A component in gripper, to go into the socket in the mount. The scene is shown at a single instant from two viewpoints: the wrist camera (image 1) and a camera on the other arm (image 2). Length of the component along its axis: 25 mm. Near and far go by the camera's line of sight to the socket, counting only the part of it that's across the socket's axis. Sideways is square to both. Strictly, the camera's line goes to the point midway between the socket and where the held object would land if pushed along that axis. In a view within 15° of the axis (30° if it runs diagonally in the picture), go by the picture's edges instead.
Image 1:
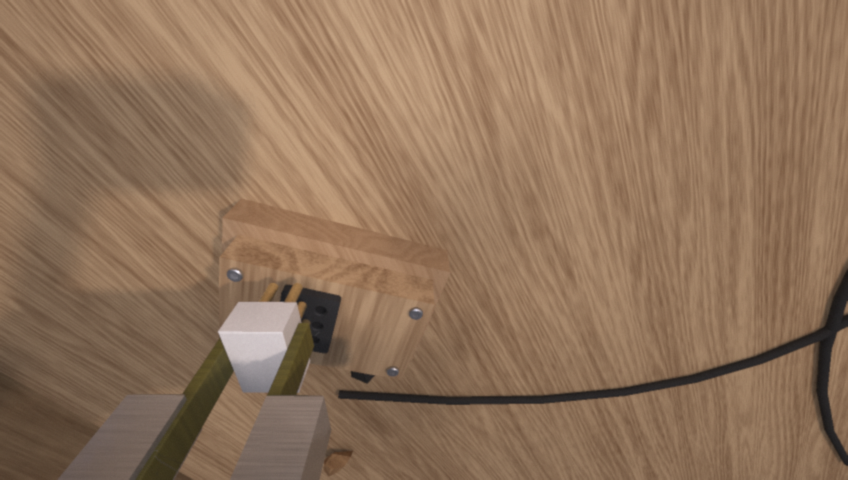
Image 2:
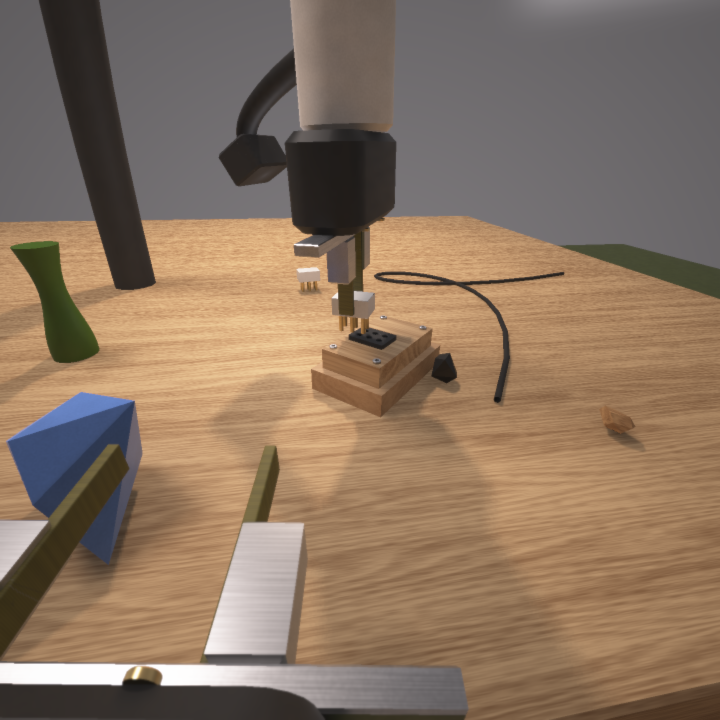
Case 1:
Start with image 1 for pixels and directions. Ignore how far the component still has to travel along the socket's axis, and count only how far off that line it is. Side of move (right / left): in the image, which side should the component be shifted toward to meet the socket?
Right
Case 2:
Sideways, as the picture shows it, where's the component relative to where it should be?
Too far left
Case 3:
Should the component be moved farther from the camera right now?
Yes
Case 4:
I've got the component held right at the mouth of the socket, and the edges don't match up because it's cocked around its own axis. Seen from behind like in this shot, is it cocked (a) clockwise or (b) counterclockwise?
b
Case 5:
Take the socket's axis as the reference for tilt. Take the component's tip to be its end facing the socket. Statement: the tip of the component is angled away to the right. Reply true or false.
true
